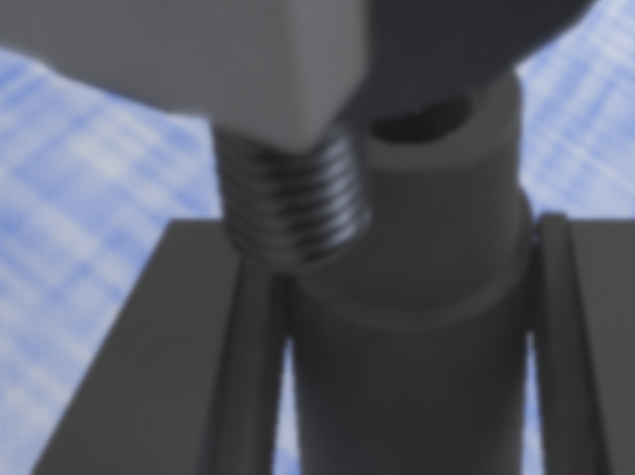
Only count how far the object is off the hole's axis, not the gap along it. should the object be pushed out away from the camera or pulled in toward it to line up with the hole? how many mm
pushed out away from the camera, 12.4 mm
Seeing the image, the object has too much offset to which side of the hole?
The left
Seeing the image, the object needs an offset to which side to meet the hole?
The right
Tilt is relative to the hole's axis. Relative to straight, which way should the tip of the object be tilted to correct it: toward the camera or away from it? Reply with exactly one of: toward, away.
toward
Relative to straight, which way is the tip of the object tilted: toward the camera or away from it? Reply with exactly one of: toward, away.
away
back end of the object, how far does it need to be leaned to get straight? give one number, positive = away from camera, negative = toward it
+4°
